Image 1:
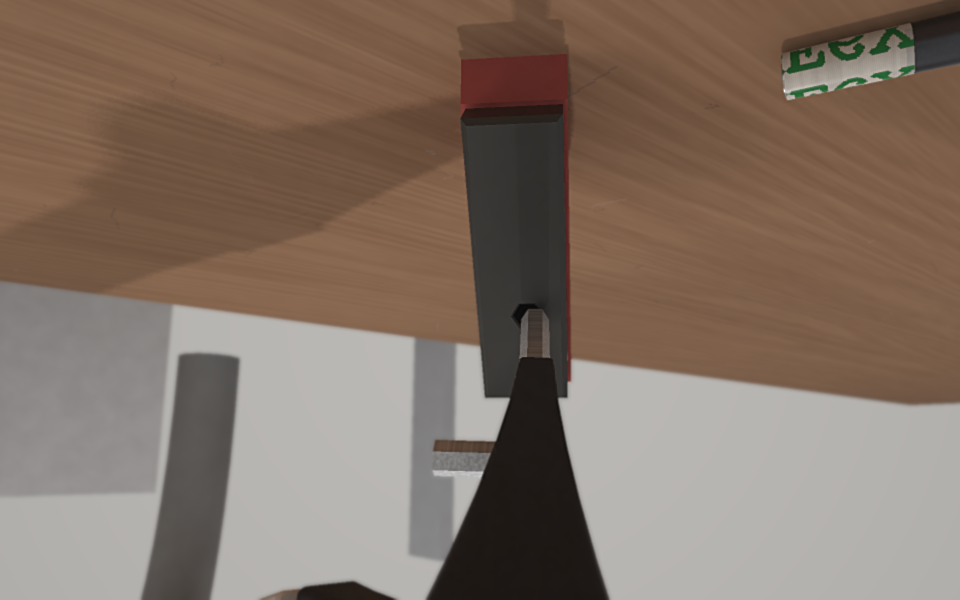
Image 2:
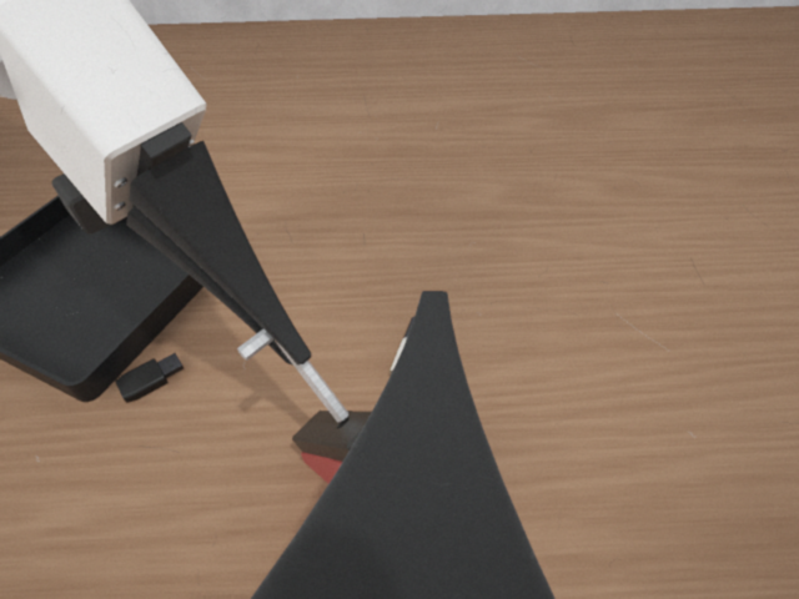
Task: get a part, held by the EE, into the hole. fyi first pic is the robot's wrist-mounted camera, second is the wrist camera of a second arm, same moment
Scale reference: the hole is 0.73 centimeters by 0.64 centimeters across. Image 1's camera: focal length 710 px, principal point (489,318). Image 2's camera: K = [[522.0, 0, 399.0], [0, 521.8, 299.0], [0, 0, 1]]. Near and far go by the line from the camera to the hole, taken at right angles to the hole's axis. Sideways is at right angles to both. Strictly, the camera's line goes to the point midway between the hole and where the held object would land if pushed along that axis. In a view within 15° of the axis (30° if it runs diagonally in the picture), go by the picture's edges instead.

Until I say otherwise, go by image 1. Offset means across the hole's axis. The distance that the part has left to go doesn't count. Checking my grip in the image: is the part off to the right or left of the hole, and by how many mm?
Right, 2 mm
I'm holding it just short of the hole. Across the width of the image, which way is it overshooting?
To the right.
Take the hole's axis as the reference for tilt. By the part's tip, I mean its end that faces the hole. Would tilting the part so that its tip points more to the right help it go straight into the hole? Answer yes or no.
yes
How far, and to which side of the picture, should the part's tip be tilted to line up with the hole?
2° to the right
